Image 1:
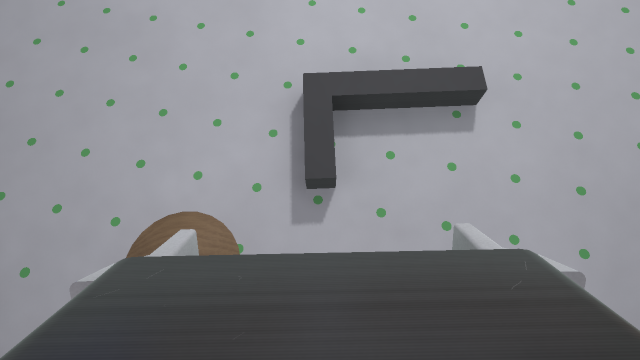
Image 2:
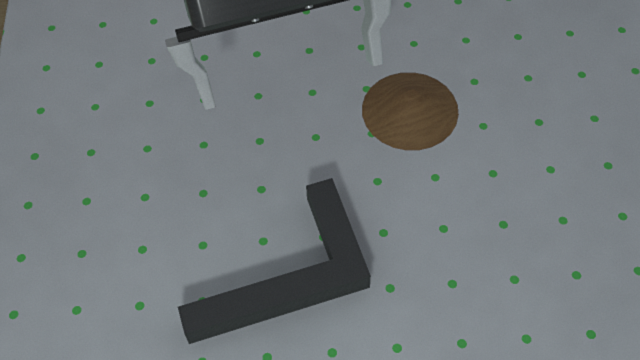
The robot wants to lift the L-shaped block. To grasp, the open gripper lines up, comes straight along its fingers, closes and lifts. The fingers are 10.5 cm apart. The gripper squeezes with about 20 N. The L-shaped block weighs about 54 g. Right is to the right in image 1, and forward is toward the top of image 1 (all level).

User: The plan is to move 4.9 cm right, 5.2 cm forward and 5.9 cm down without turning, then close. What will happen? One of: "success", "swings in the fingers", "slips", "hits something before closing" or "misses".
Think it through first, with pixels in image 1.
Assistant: Open fingertips: [319, 179] and [488, 176]
Their height above the table: 0.8 cm
Way in: a finger hits the L-shaped block at [307, 178].
Answer: hits something before closing
